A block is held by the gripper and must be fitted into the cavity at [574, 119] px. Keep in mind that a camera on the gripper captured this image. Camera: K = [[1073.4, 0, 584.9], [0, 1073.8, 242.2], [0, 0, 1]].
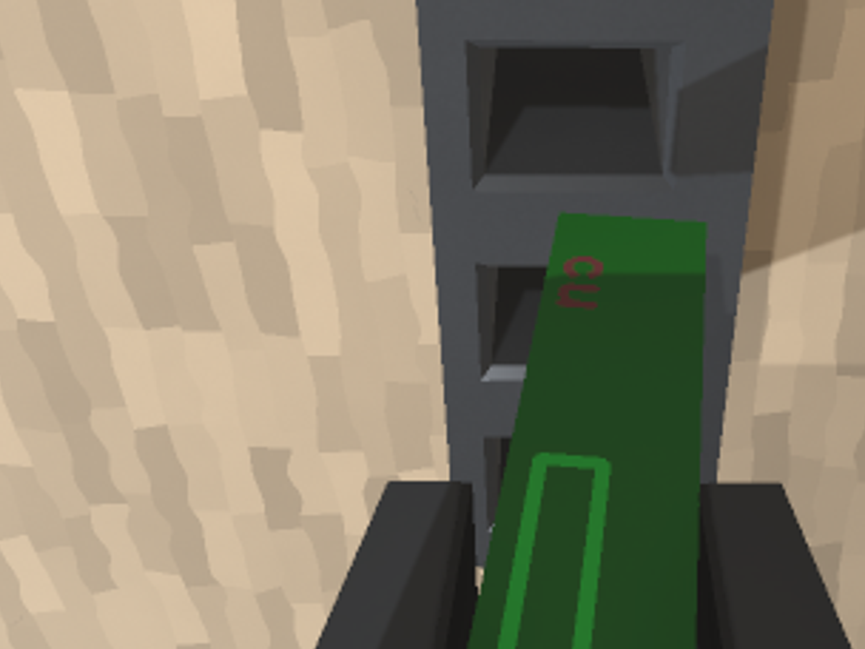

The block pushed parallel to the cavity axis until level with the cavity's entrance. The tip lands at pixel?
(624, 188)

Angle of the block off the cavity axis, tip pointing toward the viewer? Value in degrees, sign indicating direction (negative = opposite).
4

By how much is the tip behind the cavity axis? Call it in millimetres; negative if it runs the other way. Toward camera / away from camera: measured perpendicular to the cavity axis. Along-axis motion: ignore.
10.7

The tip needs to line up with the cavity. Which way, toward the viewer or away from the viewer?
toward

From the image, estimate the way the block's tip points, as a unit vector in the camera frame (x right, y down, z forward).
[0.10, -0.61, 0.78]

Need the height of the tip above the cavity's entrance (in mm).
14.9

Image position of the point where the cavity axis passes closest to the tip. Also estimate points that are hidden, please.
(577, 179)

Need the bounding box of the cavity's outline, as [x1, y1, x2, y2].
[478, 52, 672, 181]

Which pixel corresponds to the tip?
(631, 252)

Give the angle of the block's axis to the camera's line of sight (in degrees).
39

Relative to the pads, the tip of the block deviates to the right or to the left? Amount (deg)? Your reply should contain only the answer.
6° right

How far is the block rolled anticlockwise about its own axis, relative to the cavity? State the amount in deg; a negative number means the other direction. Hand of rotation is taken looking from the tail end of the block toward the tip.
1

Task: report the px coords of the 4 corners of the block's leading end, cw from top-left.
(566, 214), (700, 222), (694, 289), (566, 280)

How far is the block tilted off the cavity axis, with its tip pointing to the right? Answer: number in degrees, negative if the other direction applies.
8

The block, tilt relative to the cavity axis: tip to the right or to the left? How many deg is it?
8° right
